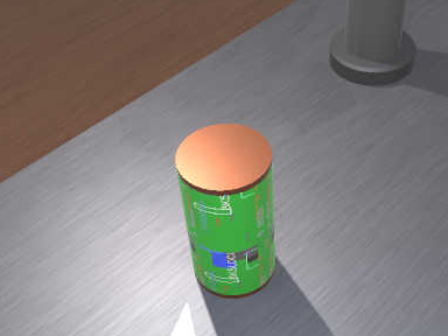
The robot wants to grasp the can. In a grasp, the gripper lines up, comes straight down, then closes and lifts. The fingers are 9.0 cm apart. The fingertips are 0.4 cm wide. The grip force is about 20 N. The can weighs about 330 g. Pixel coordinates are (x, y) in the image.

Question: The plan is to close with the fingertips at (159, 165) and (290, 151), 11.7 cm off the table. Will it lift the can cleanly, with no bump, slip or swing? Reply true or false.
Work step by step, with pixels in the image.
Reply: Way in: clear.
The fingers overlap it by 0.5 cm from their tips.
Width at the pads: 6.5 cm
Once gripped, the pads press on it head-on.
Weight: about 330 g
Center of mass: (229, 214), 0.4 cm horizontally from the middle of where it's gripped
The pads can hold that.
Answer: true
